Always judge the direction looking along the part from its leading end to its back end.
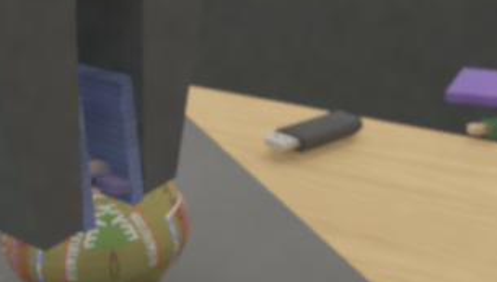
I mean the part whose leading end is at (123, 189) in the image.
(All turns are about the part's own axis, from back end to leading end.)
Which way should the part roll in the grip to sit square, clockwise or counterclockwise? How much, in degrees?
Counterclockwise, 17°
